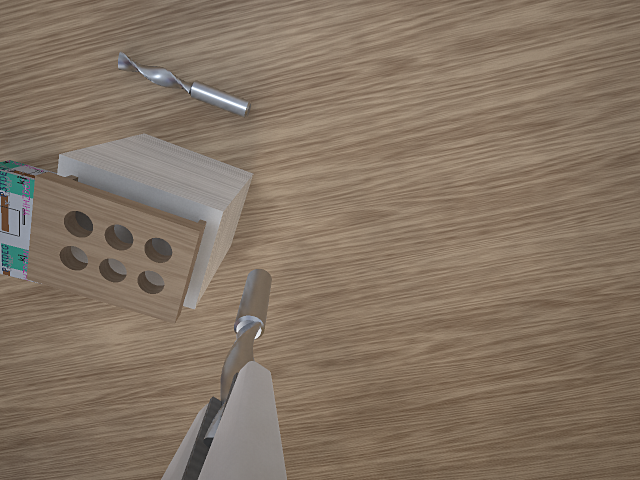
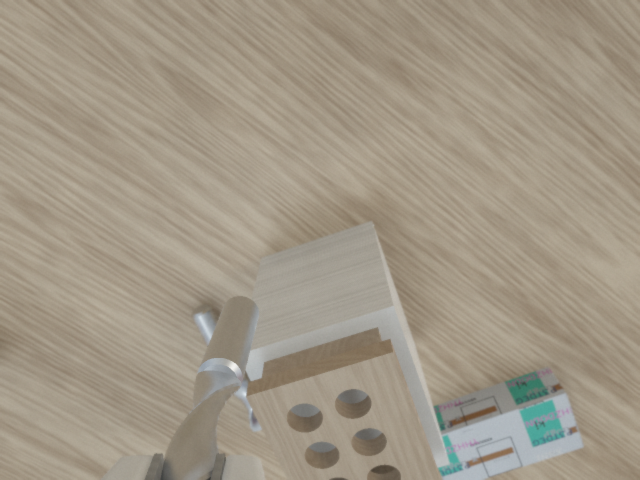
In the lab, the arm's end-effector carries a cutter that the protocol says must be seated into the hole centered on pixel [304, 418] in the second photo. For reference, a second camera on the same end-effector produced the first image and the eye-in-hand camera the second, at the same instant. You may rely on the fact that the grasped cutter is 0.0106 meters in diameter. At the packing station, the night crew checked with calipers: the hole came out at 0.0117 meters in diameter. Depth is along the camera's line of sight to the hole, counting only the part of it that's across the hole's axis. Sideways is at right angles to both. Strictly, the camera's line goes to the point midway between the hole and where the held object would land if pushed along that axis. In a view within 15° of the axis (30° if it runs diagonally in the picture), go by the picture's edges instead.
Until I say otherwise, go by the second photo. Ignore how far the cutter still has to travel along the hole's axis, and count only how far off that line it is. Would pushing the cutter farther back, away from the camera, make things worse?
No
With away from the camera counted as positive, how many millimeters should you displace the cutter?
37.2 mm
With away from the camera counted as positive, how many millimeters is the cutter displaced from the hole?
-37.2 mm
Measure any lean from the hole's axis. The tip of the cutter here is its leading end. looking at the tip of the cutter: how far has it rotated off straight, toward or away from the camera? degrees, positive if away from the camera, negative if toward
+3°
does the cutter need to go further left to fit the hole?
no
